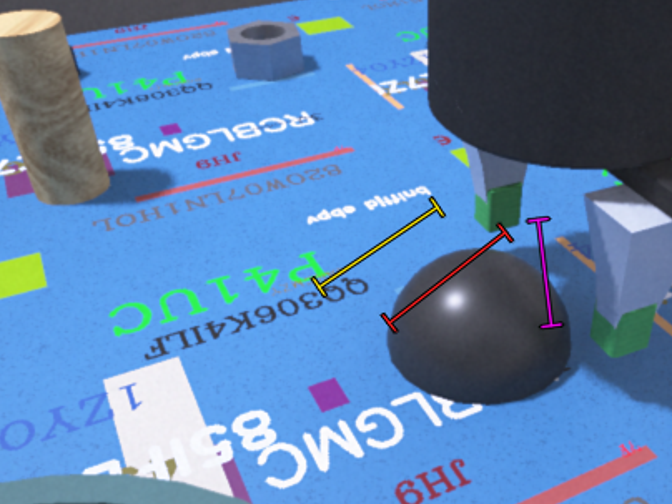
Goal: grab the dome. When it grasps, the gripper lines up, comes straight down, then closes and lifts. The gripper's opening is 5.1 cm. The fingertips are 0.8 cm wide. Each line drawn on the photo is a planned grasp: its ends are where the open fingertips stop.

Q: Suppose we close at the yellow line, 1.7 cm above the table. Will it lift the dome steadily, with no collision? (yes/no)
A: no
